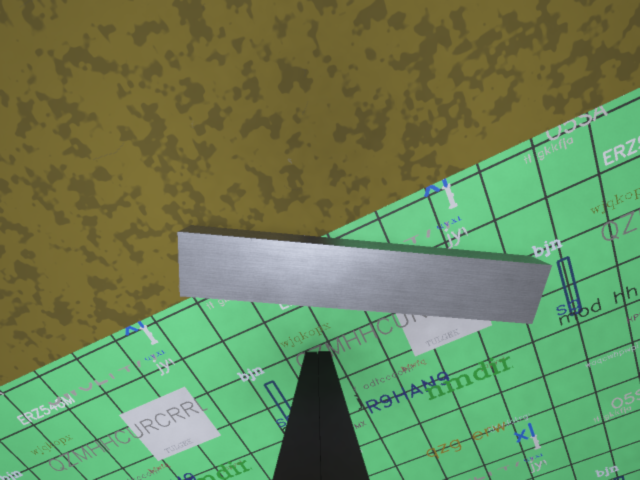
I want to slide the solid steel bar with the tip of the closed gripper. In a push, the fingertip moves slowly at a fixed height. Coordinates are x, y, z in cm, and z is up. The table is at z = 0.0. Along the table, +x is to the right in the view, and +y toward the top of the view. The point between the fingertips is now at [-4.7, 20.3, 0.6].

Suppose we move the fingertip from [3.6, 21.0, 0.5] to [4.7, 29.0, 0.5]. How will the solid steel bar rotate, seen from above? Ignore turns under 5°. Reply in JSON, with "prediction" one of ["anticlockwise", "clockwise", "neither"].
{"prediction": "anticlockwise"}
